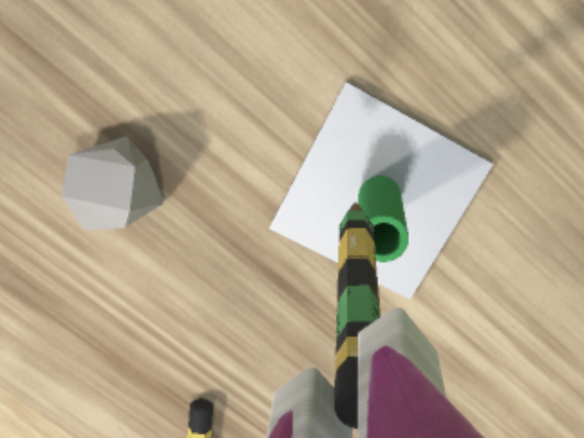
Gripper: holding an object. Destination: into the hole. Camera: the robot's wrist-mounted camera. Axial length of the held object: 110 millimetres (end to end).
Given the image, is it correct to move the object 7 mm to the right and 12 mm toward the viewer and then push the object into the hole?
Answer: Not yet. That move goes the wrong way. Move the object 7 mm to the right and 12 mm away from the viewer. Then push it straight in.
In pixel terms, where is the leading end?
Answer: (355, 203)
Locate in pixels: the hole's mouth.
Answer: (384, 239)
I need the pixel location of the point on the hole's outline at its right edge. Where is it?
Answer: (400, 238)
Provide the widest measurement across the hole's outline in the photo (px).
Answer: 34
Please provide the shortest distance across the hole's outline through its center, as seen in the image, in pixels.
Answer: 32
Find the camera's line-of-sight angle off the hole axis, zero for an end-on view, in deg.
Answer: 19.4
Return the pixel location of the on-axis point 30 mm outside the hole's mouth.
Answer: (387, 278)
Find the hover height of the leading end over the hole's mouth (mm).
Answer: 3
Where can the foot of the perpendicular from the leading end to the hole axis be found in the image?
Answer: (384, 243)
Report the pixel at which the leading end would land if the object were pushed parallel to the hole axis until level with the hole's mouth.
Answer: (355, 199)
